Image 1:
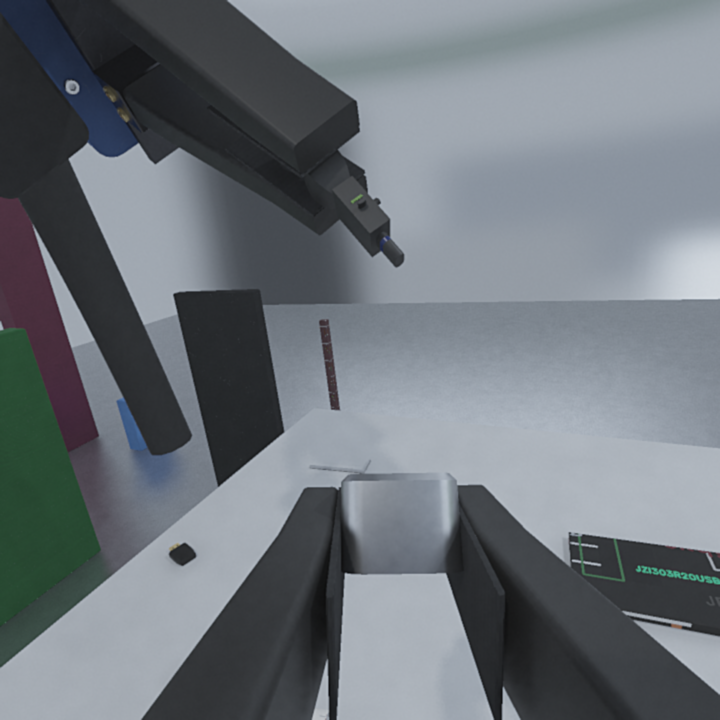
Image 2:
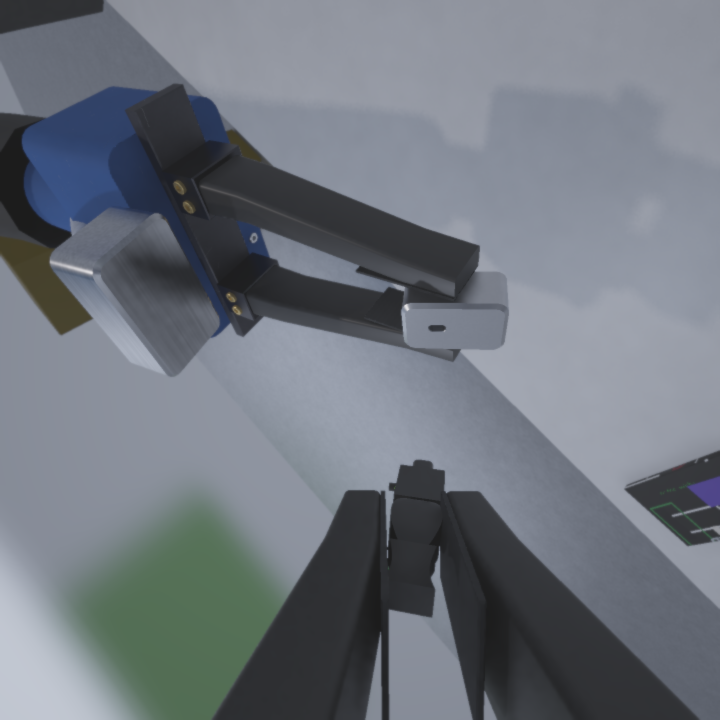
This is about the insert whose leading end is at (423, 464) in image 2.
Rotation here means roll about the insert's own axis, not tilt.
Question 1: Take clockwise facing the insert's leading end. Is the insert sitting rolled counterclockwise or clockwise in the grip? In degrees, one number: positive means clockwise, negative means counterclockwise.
-4
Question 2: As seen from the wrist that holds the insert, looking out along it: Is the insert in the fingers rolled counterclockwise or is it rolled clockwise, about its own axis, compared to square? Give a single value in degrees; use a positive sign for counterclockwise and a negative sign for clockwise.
-4
